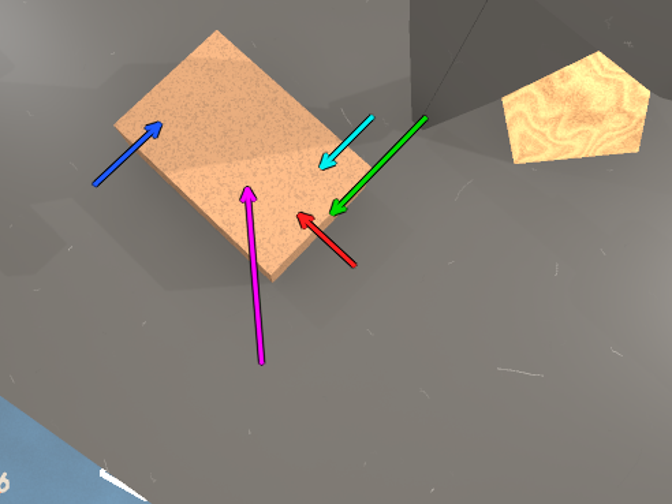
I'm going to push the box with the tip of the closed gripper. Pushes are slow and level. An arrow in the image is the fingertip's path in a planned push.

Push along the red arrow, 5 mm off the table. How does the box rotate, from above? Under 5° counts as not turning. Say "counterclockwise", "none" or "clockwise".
none
